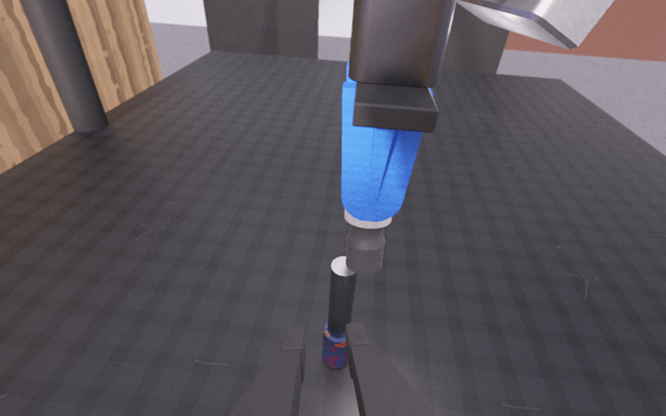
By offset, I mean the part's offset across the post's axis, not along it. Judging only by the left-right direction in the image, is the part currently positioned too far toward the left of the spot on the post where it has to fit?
No

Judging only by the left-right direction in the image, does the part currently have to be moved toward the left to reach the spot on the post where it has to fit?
Yes

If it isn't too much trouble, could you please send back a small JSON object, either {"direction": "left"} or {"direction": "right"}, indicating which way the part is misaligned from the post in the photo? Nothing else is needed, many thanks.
{"direction": "right"}

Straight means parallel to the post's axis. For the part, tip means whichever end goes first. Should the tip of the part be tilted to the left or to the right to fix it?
The tip should be tilted to the left.

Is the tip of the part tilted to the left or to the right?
The tip is tilted to the right.

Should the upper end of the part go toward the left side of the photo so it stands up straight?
No

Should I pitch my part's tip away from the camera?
Yes.

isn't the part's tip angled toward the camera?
yes

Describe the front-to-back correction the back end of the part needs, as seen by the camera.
Leaning toward the camera
